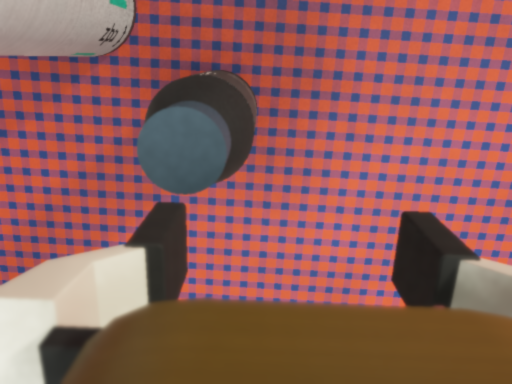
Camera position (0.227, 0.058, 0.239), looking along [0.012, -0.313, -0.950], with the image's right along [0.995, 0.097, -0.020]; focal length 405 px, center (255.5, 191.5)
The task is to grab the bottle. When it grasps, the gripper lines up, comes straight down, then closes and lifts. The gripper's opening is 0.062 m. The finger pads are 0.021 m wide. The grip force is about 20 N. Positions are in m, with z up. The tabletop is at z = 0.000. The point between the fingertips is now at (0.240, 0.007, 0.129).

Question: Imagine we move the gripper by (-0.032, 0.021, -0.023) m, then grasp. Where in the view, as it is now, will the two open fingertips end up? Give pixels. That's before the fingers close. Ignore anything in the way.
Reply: (107, 143) and (292, 149)

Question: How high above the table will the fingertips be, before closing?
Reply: 0.106 m

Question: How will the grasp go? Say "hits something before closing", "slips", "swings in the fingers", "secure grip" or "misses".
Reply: secure grip

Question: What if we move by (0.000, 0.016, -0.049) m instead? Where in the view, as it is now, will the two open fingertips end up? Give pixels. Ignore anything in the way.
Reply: (211, 151) and (365, 156)
